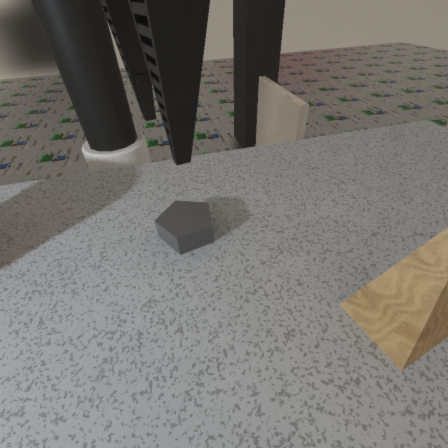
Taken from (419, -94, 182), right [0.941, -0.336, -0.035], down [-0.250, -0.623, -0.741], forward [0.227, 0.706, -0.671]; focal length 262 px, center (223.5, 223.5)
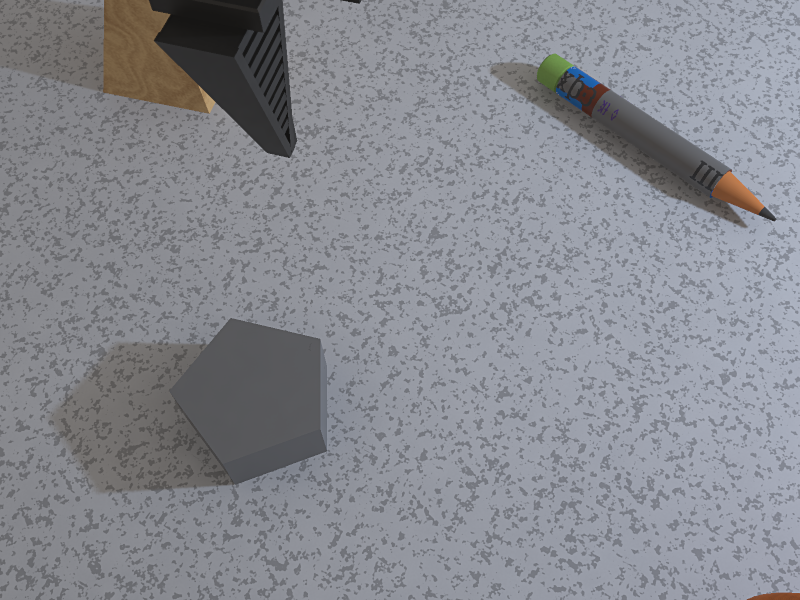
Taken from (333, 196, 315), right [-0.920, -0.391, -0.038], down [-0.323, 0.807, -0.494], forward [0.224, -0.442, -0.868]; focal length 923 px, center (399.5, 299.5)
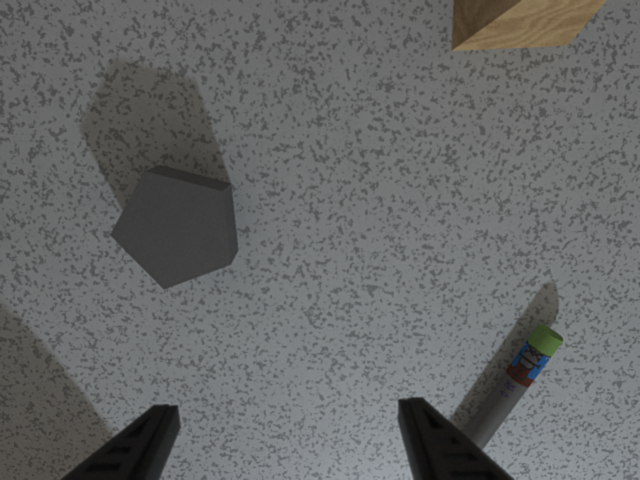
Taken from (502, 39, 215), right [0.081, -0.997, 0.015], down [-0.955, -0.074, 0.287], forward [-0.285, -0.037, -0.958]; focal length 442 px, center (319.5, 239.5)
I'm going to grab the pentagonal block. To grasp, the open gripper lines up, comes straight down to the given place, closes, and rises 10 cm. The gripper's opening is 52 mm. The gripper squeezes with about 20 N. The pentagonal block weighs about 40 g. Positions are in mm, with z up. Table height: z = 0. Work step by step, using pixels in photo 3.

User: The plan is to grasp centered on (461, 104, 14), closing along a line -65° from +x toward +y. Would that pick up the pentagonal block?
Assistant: Open fingertips: (113, 207) and (216, 166)
Their height above the table: 14 mm
Way in: clear.
The fingers overlap it by 8 mm from their tips.
They meet a corner or a slope.
That's too steep for friction to hold.
Answer: No
